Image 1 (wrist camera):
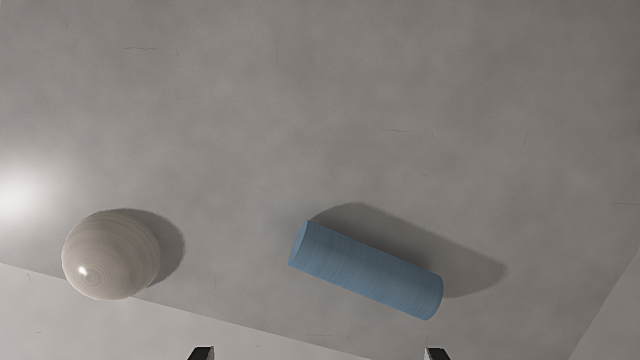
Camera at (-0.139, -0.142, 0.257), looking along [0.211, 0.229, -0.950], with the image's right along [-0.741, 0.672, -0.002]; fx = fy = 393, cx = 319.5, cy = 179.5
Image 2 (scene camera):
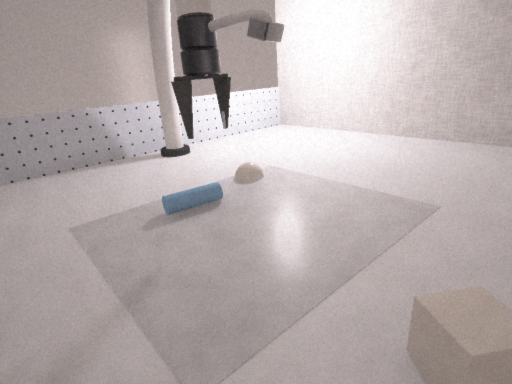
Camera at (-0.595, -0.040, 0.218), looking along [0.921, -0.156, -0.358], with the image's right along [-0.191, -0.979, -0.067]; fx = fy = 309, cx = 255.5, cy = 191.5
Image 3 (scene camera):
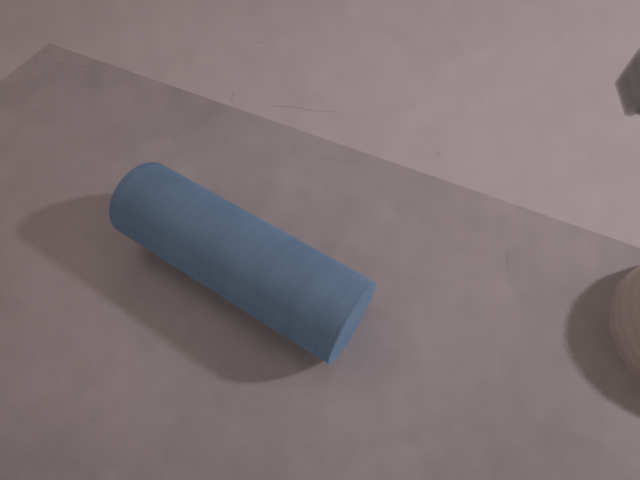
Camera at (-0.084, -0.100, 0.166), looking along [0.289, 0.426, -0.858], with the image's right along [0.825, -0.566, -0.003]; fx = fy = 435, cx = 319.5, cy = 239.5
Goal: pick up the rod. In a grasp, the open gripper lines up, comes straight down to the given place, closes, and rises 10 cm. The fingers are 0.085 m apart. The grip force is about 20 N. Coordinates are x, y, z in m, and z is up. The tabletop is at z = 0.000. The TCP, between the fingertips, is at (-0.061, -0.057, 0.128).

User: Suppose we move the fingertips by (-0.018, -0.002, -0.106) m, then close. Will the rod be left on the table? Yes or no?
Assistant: Yes
